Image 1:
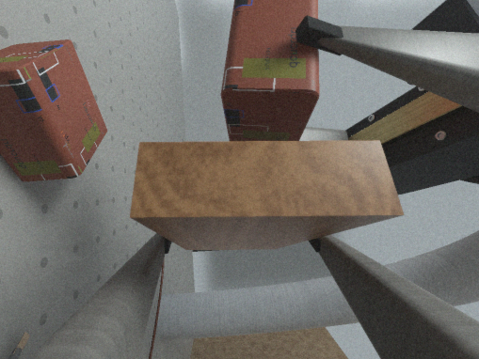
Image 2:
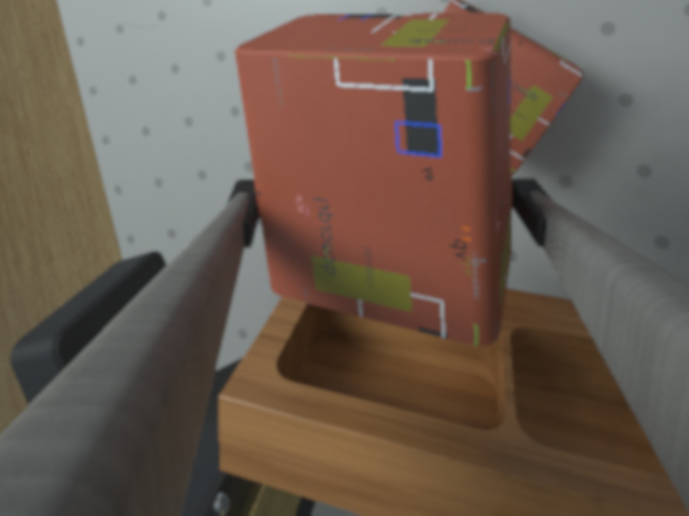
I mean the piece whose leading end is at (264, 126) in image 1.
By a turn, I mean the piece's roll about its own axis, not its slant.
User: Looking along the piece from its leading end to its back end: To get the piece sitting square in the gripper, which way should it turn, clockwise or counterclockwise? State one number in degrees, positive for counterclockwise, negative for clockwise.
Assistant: -23.9
